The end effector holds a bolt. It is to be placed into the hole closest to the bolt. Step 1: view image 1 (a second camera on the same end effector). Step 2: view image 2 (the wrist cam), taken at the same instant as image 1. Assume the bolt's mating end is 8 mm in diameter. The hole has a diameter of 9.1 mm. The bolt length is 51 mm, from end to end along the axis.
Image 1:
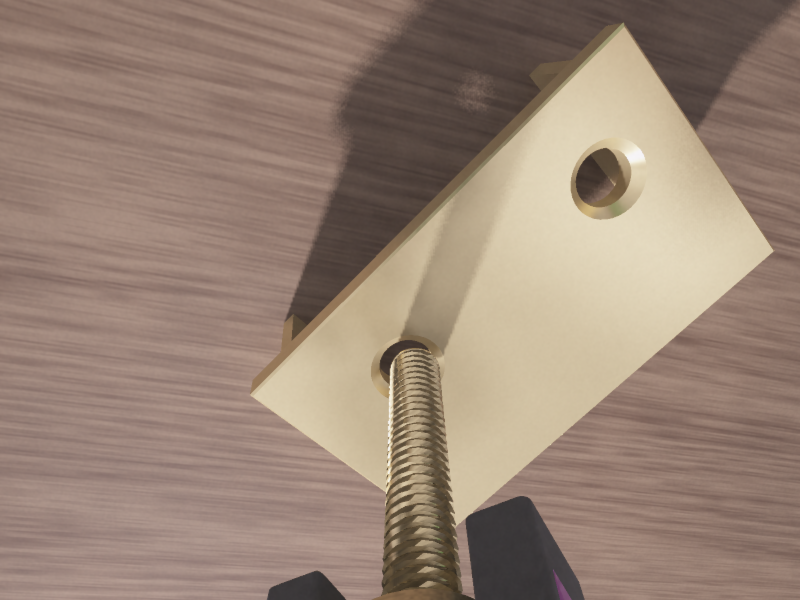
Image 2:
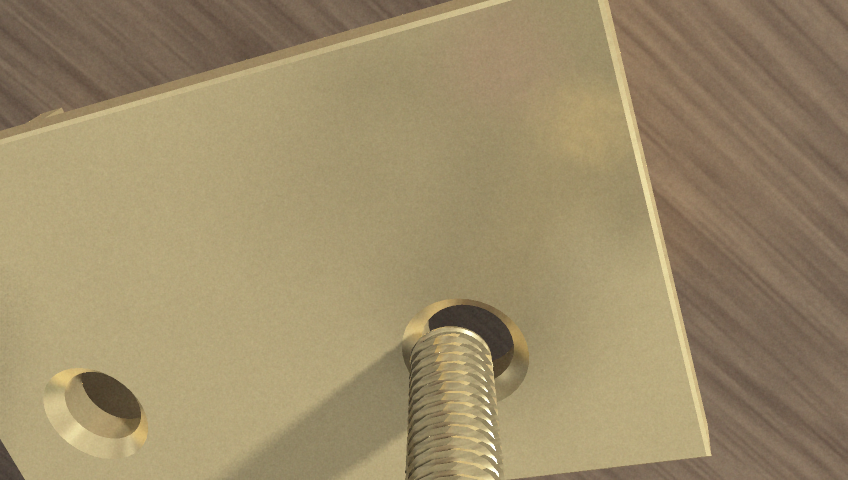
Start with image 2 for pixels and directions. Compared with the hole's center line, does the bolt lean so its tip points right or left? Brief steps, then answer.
Tip at (450, 359)
10 mm back along its center line: (453, 425)
If it were straight, that would be at (431, 425)
The difference has a component of 20.9 px right
At about 11.78 px/mm, that's 20.9 / 11.78 = 1.8 mm
Its rear end leans asin(1.8 / 10) = 10° that way, so its tip points left
Final answer: left
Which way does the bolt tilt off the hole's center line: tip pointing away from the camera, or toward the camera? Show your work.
Tip at (450, 359)
10 mm back along its center line: (453, 425)
If it were straight, that would be at (431, 425)
The difference has a component of 4.6 px toward the camera
At about 9.22 px/mm, that's 4.6 / 9.22 = 0.5 mm
Its rear end leans asin(0.5 / 10) = 3° that way, so its tip points away from the camera
Final answer: away
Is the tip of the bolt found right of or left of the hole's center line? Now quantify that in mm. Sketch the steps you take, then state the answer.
Tip at (450, 359), hole at (464, 354)
Gap along the axis ≈ 0.8 mm
Pushed straight in, it lands at (452, 354)
Its miss has a component of 11.8 px left
Scale that way ≈ 10.52 px/mm
Offset = 11.8 / 10.52 = 1.1 mm
Final answer: left, 1.1 mm
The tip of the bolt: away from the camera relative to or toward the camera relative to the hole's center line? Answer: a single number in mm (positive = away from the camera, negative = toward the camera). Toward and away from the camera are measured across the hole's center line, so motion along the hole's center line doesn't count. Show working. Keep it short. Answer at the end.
Image 2: tip at (450, 359), hole at (464, 354)
Image 1: tip at (415, 367), hole at (408, 369)
Let g be the gap along the axis, d the offset away from image 2's camera, and s the offset to the right in image 2
s ≈ -1.1 mm
In image 2 it looks 0.8 mm out along the axis: 0.57 g + 0.82 d + 0.01 s = 0.8
In image 1 it looks 0.1 mm out along the axis: 0.5 g - 0.86 d - 0.05 s = 0.1
Solving: g = 0.8 mm, d = 0.4 mm
Final answer: +0.4
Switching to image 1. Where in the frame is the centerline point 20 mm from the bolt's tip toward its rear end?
(417, 454)
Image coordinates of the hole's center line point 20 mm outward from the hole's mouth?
(434, 443)
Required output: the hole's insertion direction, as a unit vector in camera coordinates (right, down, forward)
[-0.15, -0.36, 0.92]
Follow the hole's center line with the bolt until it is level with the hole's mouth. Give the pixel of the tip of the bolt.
(414, 365)
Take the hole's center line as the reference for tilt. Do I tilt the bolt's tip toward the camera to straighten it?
No.
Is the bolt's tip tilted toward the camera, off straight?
Yes.
